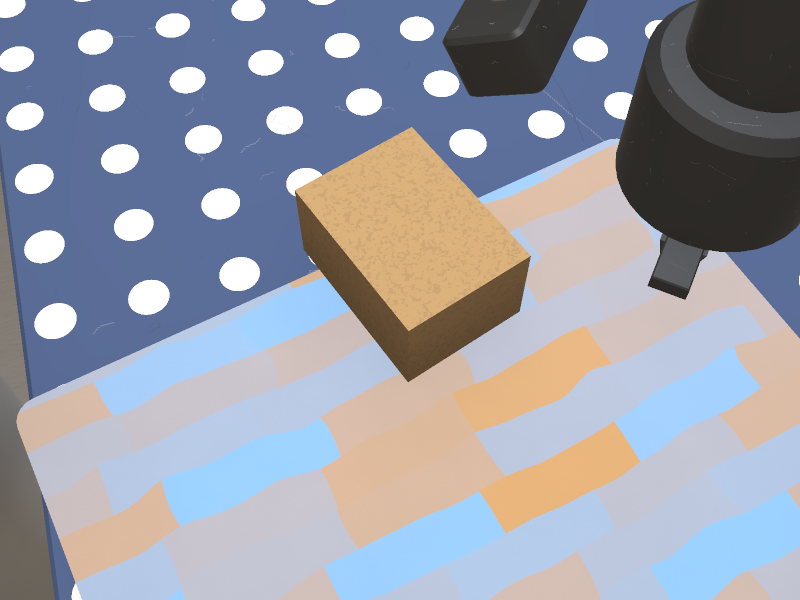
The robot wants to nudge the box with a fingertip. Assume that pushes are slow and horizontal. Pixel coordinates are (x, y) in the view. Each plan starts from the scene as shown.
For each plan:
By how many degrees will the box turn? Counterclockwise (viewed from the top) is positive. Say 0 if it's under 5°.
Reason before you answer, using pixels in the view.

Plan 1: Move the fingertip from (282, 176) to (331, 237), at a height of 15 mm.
Center of mass: (409, 252)
Looking along the push, its line passes 19 mm right of the center of mass.
Pushing on the right turns it counterclockwise.
Answer: 16

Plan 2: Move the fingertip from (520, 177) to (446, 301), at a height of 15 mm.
Center of mass: (409, 252)
Looking along the push, its line passes 21 mm left of the center of mass.
Pushing on the left turns it clockwise.
Answer: -44
